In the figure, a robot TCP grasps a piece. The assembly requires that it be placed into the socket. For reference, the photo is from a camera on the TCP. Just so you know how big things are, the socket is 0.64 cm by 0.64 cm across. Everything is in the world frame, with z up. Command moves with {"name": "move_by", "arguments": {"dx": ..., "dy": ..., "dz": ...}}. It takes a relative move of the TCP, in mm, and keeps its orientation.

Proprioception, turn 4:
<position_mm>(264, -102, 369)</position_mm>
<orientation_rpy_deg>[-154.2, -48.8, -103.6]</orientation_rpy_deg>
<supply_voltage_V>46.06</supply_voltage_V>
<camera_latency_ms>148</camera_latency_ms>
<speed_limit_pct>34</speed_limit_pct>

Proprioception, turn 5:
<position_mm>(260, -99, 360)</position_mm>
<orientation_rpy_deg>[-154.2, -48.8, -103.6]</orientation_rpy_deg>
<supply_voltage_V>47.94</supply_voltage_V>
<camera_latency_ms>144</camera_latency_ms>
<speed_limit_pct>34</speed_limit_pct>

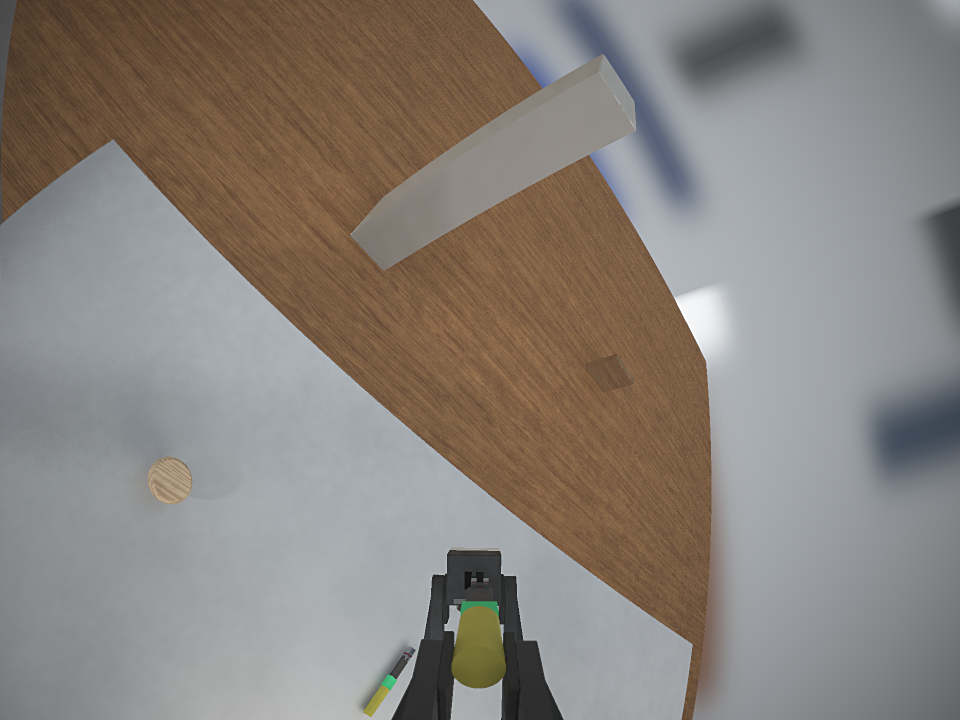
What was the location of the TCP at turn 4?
(264, -102, 369)
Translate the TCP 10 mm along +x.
{"name": "move_by", "arguments": {"dx": 10, "dy": 0, "dz": 0}}
